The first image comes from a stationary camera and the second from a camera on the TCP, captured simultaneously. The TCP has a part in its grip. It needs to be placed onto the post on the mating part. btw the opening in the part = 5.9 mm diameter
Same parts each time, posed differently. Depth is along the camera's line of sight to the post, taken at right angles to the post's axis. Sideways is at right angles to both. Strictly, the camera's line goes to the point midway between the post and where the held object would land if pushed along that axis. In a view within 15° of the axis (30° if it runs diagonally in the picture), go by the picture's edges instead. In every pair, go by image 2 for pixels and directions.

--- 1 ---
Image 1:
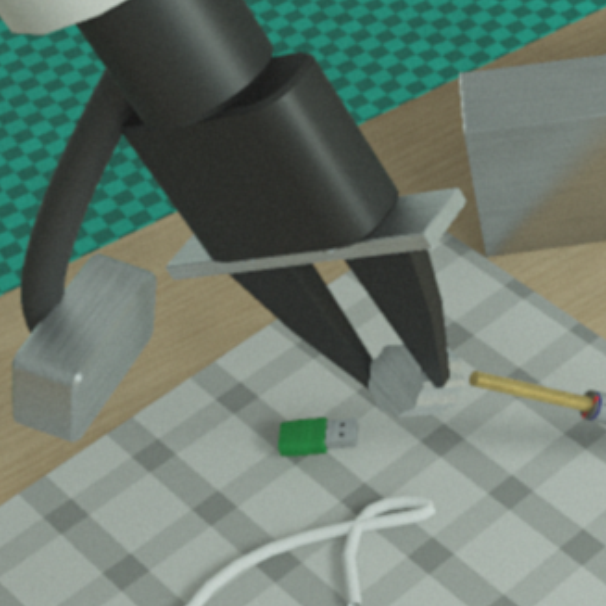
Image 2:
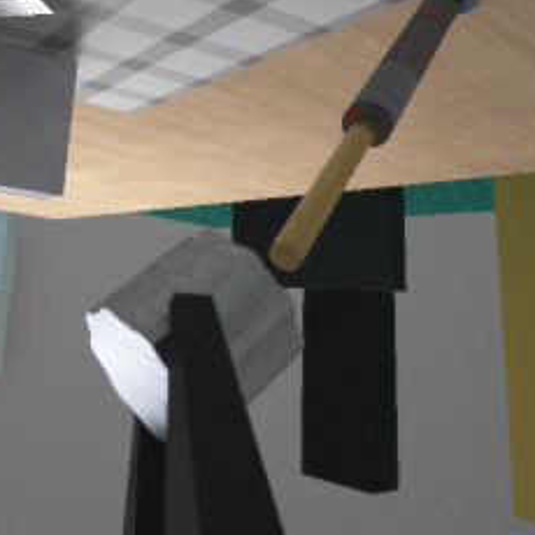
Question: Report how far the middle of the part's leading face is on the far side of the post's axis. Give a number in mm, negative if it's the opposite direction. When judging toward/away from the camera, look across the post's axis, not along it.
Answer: -1.1
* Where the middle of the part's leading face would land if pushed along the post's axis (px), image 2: (274, 244)

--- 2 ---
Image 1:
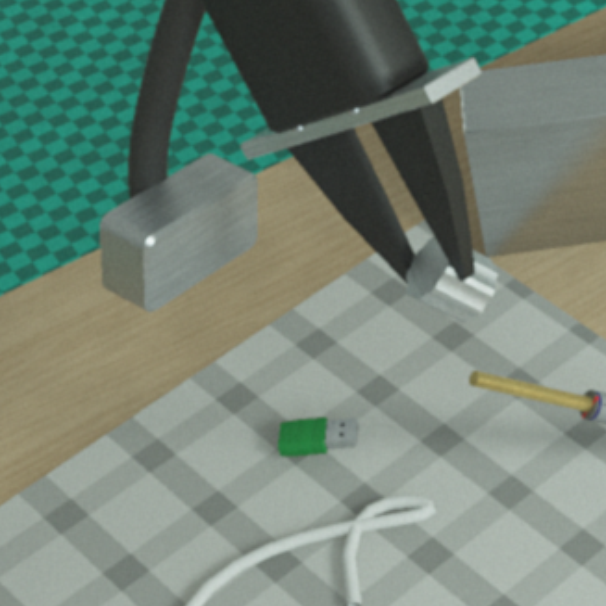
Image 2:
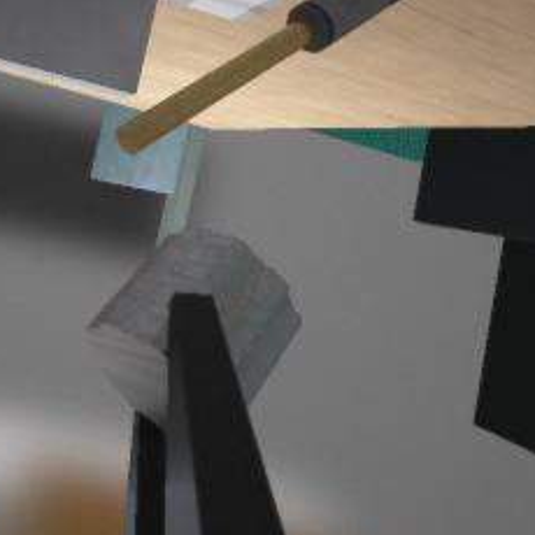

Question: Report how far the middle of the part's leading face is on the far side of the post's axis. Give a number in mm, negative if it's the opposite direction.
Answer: -8.6
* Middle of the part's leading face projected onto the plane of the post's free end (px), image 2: (248, 268)
